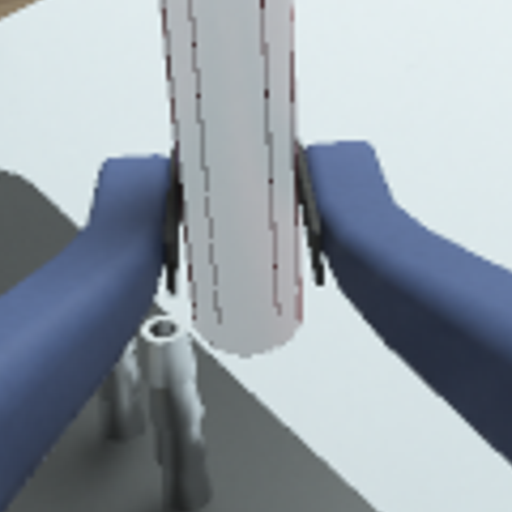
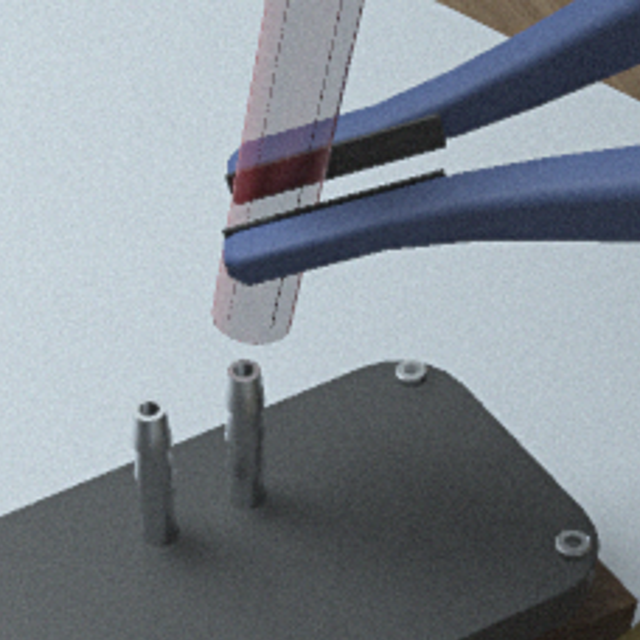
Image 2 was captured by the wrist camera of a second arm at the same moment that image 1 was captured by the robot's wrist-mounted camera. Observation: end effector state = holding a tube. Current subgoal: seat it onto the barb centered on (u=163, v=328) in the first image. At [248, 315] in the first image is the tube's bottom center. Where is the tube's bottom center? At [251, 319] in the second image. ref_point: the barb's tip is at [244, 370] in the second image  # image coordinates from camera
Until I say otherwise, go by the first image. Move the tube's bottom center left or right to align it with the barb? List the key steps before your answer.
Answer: Bottom at [248, 315], barb at [163, 328]
Gap along the axis ≈ 1.2 mm
Pushed straight on, it lands at [249, 326]
Its miss has a component of 85.3 px right
Scale that way ≈ 10.87 px/mm
Offset = 85.3 / 10.87 = 7.8 mm
Answer: Left
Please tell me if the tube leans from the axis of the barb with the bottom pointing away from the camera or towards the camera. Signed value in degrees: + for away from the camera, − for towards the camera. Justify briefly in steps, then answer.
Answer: If it were straight, the tube would be seen about 52° from end-on
It's seen about 42° from end-on
Its tail end leans 52 - 42 = 10° towards the camera, so its bottom points away from the camera
Answer: +10
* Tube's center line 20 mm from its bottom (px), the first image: [236, 152]
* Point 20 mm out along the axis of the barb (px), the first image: [138, 143]
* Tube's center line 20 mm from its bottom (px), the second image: [279, 177]
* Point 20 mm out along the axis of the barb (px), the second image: [240, 231]
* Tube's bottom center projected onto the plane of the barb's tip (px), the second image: [251, 327]
